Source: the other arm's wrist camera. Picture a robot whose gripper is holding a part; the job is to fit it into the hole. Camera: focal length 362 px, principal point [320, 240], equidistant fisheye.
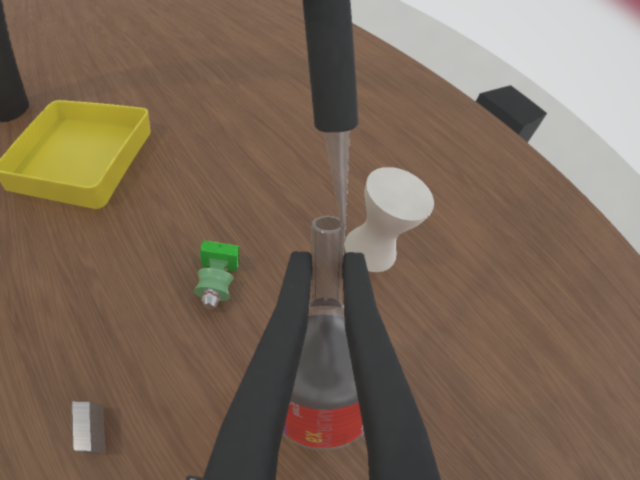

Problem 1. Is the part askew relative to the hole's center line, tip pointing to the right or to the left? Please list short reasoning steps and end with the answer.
Tip at [343, 227]
50 mm back along its center line: [333, 87]
If it were straight, that would be at [349, 87]
The difference has a component of 15.6 px to the left
At about 3.26 px/mm, that's 15.6 / 3.26 = 4.8 mm
Its tail end leans asin(4.8 / 50) = 6° that way, so its tip points to the right
Answer: right
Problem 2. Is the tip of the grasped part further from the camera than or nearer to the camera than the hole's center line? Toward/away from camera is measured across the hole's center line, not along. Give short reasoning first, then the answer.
Tip at [343, 227], hole at [328, 223]
Gap along the axis ≈ 0.2 mm
Pushed straight in, it lands at [343, 227]
Its miss has a component of 3.9 px nearer to the camera
Scale that way ≈ 1.38 px/mm
Offset = 3.9 / 1.38 = 2.8 mm
Answer: nearer
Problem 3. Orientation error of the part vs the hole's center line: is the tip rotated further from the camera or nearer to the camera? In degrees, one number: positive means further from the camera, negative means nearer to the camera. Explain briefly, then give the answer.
Tip at [343, 227]
50 mm back along its center line: [333, 87]
If it were straight, that would be at [349, 87]
The difference has a component of 0.1 px further from the camera
At about 0.47 px/mm, that's 0.1 / 0.47 = 0.2 mm
Its tail end leans asin(0.2 / 50) = 0° that way
Answer: 0
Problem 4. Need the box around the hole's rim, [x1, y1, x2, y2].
[315, 217, 341, 230]
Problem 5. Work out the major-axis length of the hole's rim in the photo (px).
26
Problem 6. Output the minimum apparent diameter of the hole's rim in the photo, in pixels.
13
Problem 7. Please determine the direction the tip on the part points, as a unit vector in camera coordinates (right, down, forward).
[0.08, 0.84, 0.53]
